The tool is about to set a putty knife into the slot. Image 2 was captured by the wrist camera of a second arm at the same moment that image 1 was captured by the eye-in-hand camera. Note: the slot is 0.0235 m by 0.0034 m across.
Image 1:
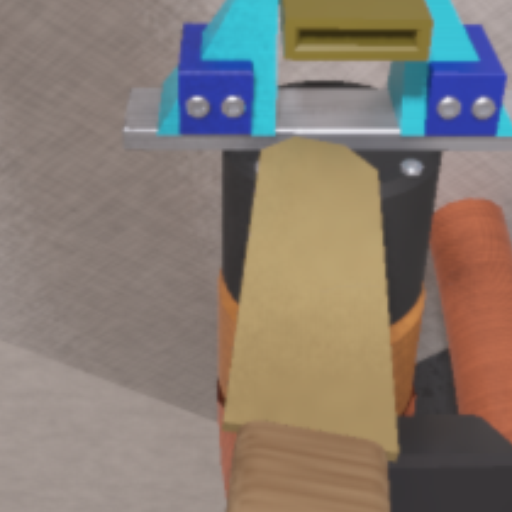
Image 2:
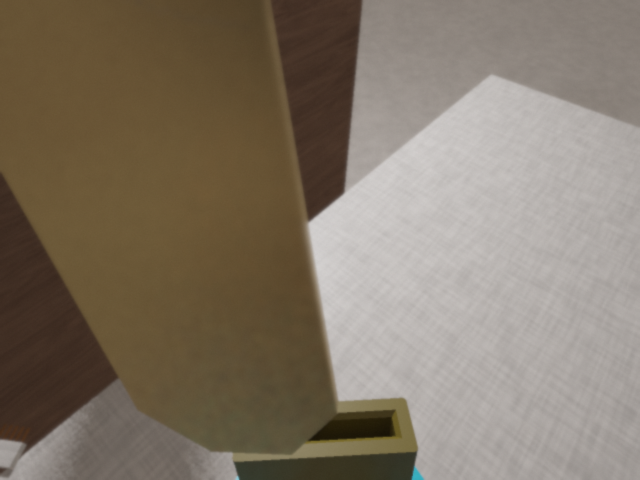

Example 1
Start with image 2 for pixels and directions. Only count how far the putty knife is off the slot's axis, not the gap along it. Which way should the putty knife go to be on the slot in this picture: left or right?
right

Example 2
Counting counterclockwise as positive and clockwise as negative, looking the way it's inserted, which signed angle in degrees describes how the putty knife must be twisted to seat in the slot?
8°

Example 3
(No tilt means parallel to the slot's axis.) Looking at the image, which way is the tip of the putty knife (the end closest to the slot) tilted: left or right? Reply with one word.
right

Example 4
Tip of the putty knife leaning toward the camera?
Yes

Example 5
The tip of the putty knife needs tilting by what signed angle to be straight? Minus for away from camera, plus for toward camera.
-5°

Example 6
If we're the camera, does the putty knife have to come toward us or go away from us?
away from us

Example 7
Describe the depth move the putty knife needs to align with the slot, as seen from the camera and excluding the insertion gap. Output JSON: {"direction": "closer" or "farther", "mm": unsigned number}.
{"direction": "farther", "mm": 11.2}
